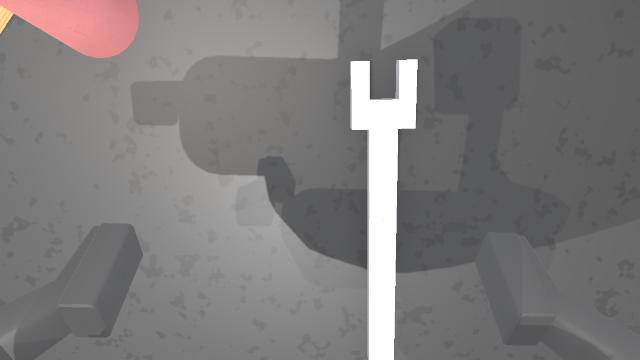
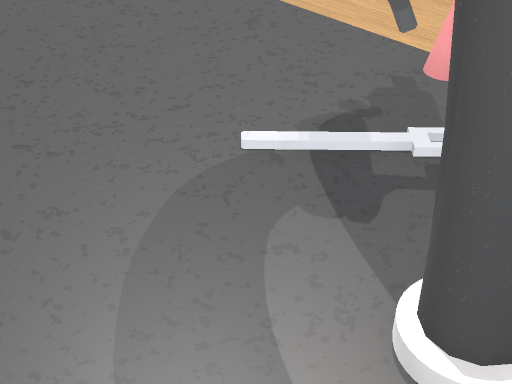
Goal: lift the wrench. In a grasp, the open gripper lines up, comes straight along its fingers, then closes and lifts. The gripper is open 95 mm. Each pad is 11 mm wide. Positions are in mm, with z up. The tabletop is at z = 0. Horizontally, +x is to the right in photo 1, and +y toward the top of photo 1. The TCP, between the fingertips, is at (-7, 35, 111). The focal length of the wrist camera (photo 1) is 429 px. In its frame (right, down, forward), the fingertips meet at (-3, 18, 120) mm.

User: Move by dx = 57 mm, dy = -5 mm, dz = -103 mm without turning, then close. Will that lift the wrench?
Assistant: Yes

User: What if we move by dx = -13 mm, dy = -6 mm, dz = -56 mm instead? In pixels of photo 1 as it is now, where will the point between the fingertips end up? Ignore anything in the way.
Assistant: (281, 203)

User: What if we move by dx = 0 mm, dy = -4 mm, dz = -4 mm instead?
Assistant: (310, 252)
